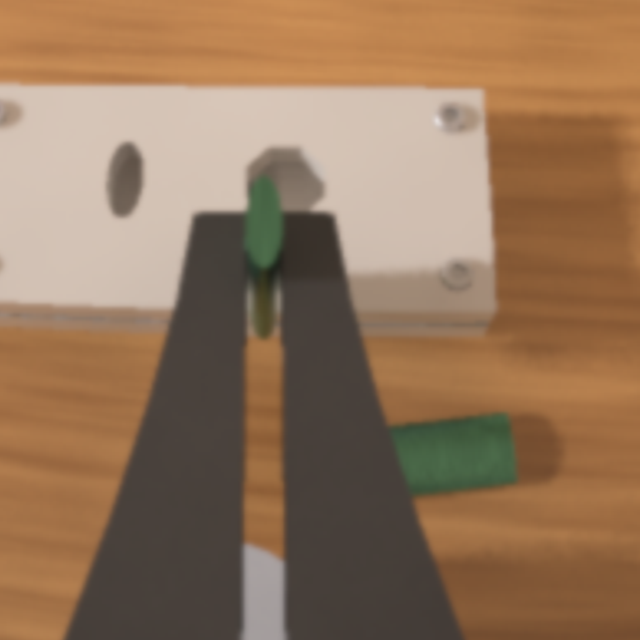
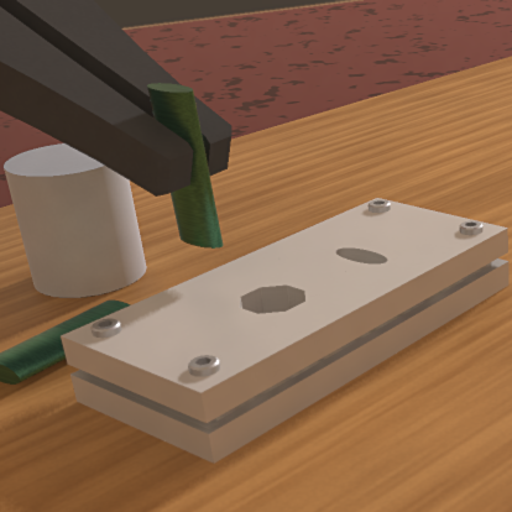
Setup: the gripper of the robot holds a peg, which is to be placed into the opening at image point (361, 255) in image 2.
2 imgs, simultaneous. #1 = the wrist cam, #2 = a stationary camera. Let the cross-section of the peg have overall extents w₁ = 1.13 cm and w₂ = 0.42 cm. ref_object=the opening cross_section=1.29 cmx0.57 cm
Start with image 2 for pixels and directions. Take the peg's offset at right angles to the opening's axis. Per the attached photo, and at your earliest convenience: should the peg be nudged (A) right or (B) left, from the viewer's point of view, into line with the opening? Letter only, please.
A
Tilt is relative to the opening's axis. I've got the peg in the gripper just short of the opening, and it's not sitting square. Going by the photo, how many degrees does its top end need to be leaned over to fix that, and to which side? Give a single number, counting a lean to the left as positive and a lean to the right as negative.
-1.7°
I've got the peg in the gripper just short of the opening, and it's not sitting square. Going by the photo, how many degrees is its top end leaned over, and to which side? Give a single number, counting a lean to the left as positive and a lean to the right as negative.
1.7°
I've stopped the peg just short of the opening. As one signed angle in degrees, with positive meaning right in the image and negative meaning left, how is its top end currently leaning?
-1.7°
